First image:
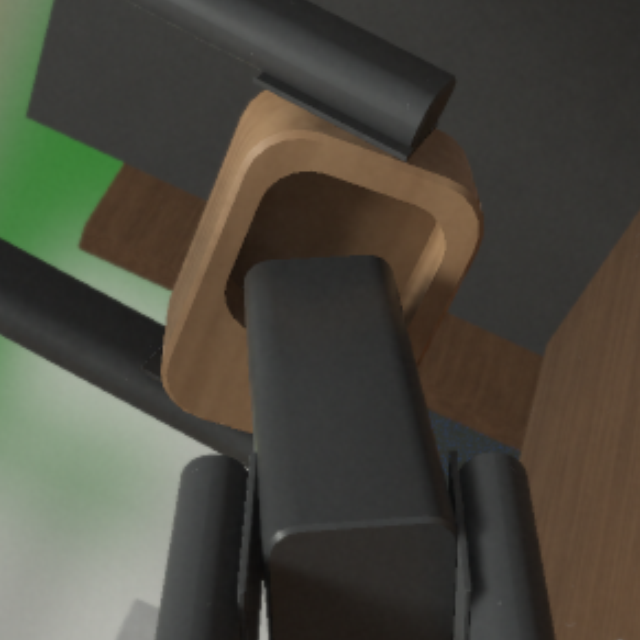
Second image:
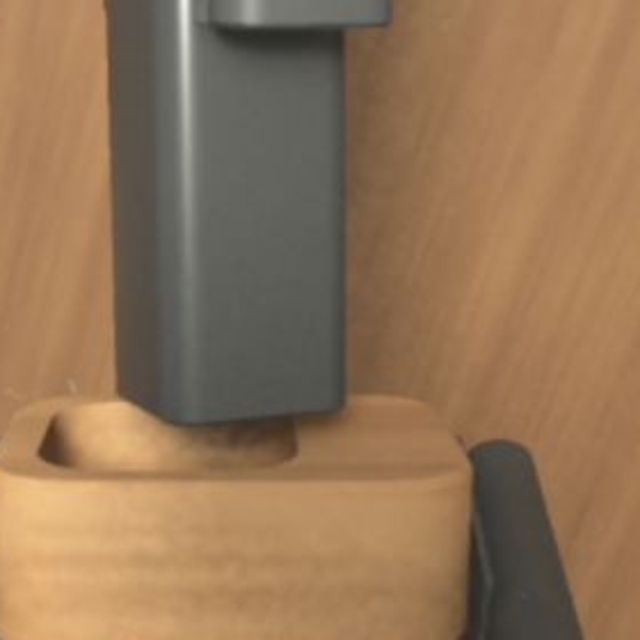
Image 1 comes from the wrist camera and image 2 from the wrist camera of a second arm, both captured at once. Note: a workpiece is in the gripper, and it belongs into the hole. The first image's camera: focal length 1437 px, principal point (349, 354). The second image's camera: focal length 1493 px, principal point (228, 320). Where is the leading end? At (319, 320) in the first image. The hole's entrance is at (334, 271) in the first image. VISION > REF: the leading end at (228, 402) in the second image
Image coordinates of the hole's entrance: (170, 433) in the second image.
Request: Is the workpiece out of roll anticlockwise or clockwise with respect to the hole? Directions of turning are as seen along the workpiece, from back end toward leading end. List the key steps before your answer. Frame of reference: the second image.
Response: Across its leading end, its midline runs from (142, 410) to (311, 394)
Matched to the hole, that would run from (136, 403) to (320, 401)
So it's rolled about 23° anticlockwise
Answer: Anticlockwise
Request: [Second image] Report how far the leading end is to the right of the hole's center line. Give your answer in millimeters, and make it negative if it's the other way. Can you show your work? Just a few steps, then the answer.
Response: Leading end at (228, 402), hole at (170, 433)
Gap along the axis ≈ 3.2 mm
Pushed straight in, it lands at (228, 433)
Its miss has a component of 58.7 px to the right
Scale that way ≈ 10.1 px/mm
Offset = 58.7 / 10.1 = 5.8 mm
Answer: 5.8
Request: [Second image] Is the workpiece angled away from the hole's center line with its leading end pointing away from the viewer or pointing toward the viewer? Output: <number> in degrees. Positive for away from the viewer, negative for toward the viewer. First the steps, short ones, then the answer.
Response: If it were straight, the workpiece would be seen about 76° from end-on
It's seen about 78° from end-on
Its back end leans 78 - 76 = 2° away from the viewer, so its leading end points toward the viewer
Answer: -2
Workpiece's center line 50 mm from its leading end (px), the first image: (361, 583)
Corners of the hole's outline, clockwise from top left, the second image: (58, 402), (290, 402), (301, 470), (28, 470)
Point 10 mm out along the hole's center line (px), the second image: (169, 334)
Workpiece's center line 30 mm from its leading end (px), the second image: (224, 94)
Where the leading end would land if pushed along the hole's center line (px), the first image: (318, 307)
